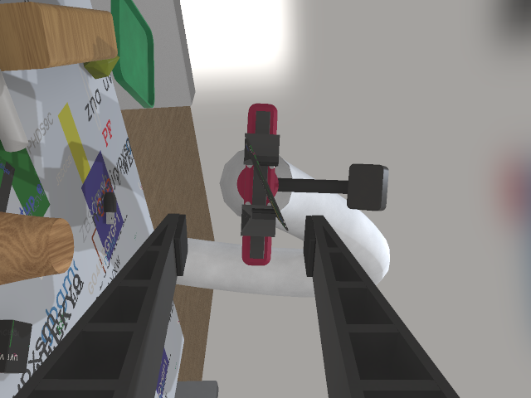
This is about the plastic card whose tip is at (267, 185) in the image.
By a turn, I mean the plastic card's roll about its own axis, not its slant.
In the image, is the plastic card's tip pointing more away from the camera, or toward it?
toward
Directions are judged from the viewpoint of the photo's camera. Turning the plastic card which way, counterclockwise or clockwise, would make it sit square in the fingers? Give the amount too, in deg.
clockwise, 26 deg
